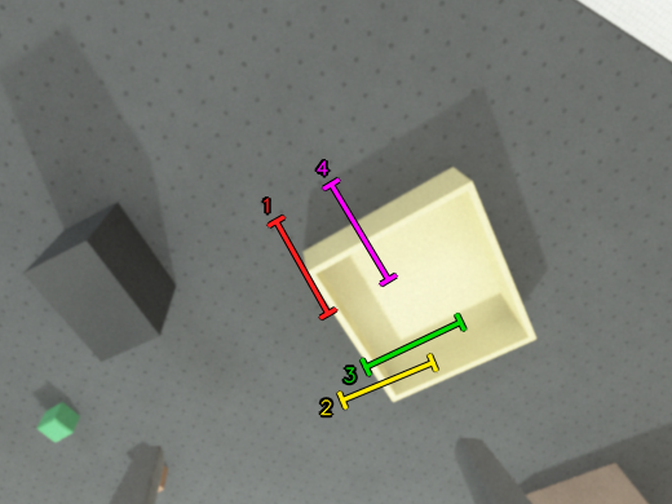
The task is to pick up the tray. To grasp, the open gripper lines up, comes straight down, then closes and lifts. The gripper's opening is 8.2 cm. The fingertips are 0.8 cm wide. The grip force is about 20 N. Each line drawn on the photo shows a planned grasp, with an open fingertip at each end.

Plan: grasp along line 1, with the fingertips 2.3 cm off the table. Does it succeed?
No.
